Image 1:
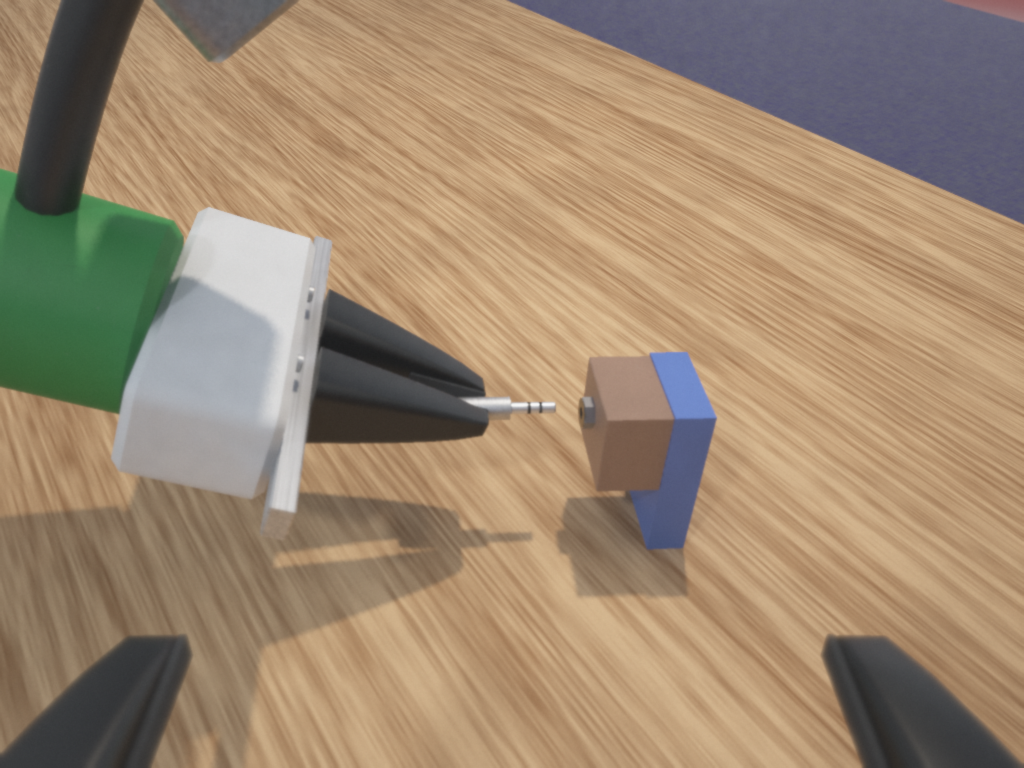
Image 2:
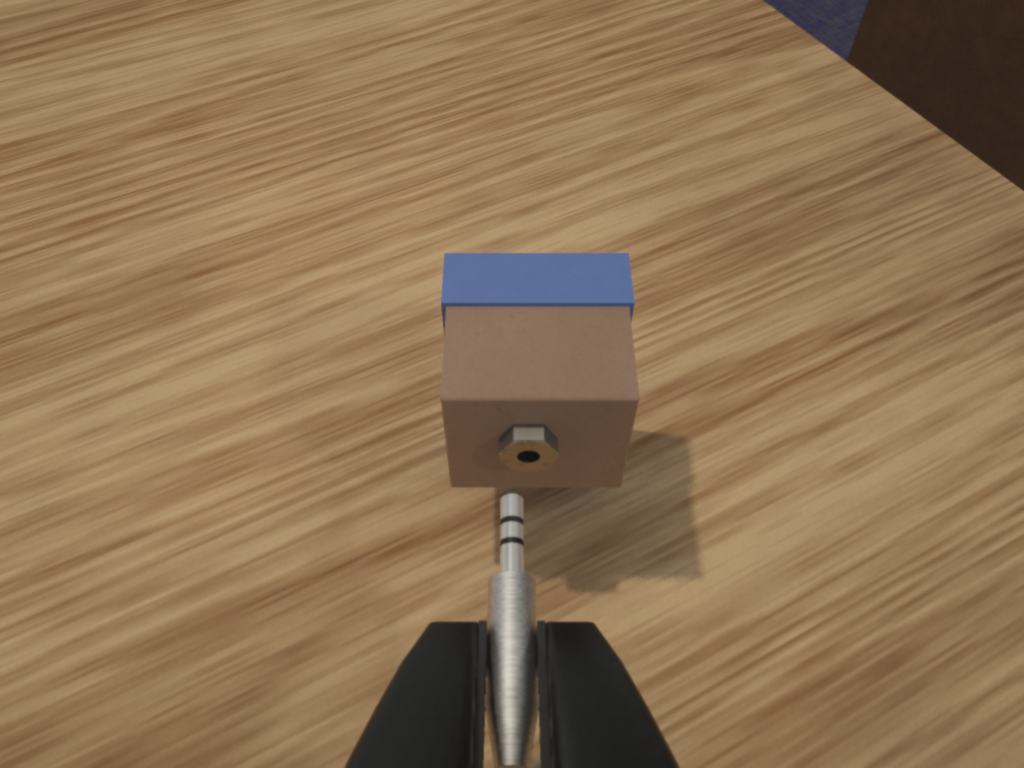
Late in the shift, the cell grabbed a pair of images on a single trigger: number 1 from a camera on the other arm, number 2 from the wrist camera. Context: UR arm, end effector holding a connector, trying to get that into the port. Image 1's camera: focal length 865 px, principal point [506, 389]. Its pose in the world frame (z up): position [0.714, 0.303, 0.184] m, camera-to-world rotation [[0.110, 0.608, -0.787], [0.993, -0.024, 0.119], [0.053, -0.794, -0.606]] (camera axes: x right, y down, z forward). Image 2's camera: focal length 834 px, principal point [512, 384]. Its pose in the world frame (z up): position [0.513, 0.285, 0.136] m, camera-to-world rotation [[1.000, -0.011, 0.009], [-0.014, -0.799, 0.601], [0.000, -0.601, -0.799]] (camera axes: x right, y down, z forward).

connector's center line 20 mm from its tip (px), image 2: [511, 621]
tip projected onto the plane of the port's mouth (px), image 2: [511, 455]
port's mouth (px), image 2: [528, 456]
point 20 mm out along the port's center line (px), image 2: [530, 572]
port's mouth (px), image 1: [581, 412]
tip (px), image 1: [555, 407]

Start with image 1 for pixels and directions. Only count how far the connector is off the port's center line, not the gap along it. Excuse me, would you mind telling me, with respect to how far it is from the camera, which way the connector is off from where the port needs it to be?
Too far from the camera

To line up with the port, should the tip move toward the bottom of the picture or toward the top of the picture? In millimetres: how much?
1.8 mm down
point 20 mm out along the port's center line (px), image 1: [515, 414]
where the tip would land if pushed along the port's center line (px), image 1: [579, 407]
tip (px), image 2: [511, 496]
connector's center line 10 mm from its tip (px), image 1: [522, 408]

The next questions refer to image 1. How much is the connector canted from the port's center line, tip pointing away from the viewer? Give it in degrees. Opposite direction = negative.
0
